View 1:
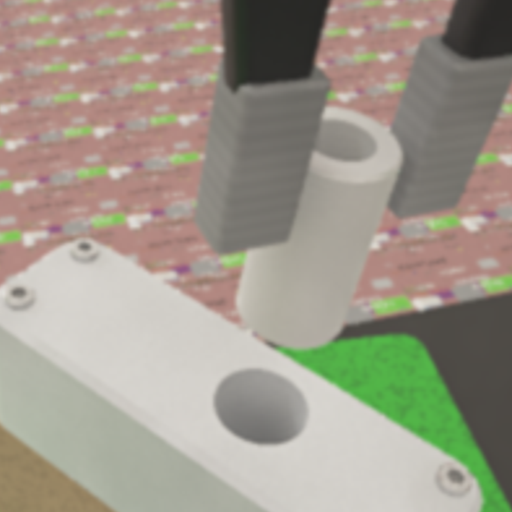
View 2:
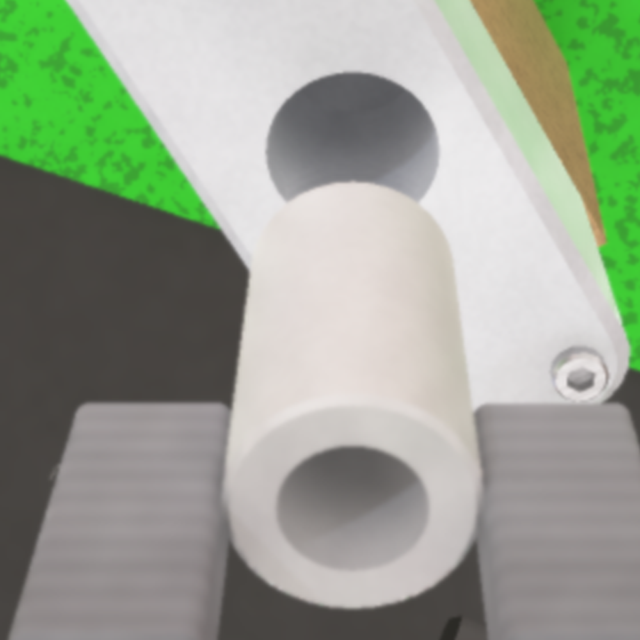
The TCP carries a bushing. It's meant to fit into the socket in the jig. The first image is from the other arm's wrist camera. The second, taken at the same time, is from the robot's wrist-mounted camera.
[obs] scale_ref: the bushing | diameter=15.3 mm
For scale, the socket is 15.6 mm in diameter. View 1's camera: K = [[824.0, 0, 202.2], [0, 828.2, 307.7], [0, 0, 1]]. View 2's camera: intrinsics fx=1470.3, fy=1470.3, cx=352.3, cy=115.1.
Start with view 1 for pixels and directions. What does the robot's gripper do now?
It's lined up and straight, so slide it straight in.
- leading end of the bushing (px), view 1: x=290, y=308
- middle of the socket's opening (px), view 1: x=261, y=405
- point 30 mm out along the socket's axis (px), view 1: x=302, y=265
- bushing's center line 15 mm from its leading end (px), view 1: x=314, y=225
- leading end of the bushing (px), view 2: x=352, y=273
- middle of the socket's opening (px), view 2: x=352, y=153
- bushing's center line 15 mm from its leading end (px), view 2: x=352, y=385
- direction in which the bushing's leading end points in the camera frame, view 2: [0.00, -0.39, 0.92]
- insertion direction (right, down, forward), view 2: [0.00, -0.39, 0.92]
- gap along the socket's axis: 21.9 mm
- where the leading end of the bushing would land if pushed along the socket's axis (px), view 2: x=352, y=153
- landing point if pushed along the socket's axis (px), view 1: x=261, y=405

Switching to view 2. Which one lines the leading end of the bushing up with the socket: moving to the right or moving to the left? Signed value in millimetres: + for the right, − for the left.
0.0
